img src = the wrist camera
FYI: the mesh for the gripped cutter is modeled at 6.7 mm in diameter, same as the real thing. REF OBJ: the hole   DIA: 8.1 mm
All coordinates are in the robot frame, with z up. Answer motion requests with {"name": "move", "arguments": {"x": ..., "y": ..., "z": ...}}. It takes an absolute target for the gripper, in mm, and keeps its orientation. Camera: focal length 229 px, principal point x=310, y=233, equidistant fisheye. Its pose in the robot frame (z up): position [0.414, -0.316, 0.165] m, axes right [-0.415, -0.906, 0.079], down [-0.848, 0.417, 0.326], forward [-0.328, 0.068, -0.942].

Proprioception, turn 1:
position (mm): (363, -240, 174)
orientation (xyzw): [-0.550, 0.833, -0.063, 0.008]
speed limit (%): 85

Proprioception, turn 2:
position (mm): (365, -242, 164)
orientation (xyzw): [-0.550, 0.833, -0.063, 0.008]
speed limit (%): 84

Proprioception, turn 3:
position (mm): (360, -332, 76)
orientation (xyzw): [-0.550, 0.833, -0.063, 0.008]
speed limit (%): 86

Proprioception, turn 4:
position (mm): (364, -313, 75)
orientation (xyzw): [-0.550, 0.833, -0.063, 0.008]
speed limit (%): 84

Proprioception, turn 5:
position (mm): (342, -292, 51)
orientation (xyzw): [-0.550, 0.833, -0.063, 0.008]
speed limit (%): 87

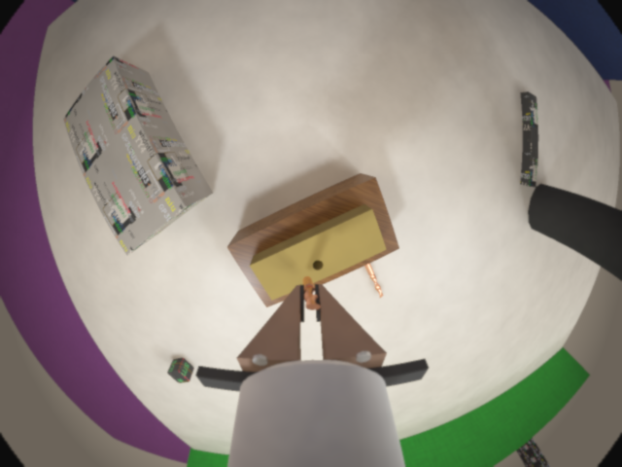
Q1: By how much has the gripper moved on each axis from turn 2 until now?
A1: (-23, -50, -113)
